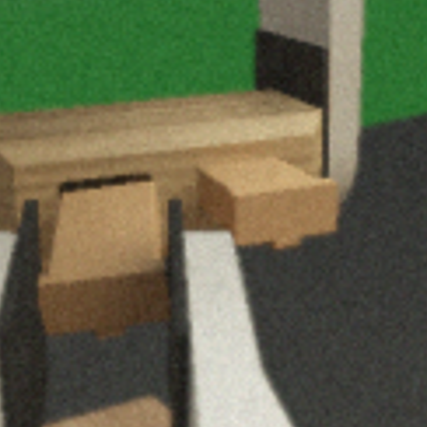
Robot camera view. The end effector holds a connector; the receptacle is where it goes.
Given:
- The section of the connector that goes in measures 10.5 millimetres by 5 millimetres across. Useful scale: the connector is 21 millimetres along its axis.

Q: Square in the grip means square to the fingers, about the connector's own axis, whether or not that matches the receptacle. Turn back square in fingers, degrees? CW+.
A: +8.5°
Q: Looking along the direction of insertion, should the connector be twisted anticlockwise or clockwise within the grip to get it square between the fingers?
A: clockwise
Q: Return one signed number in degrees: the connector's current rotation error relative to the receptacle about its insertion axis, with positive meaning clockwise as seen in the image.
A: -8.5
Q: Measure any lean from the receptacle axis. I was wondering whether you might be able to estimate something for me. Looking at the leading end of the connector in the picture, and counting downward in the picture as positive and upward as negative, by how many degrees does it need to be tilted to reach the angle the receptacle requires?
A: +8.2°
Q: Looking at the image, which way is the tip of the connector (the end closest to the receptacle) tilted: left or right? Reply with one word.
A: right
